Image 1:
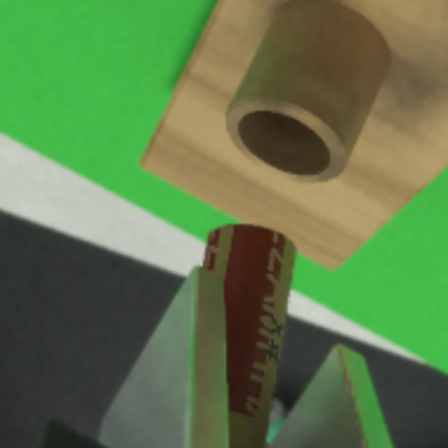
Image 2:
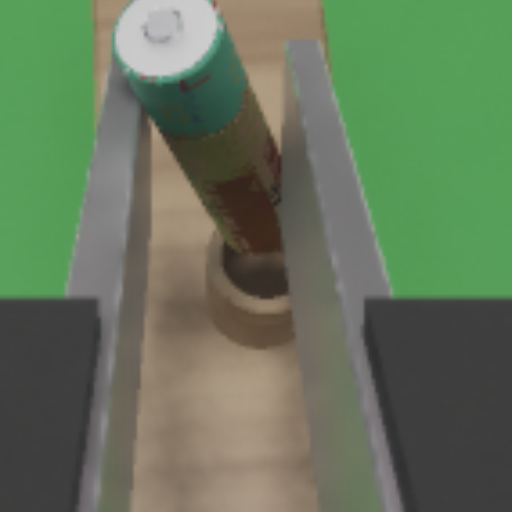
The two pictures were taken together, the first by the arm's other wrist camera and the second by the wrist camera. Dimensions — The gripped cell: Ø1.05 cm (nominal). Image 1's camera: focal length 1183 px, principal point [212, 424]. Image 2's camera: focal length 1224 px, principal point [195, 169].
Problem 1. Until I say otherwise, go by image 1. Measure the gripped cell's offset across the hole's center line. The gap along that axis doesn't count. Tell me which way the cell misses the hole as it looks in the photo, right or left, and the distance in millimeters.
Right, 1.5 millimeters

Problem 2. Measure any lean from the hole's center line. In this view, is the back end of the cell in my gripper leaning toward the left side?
No
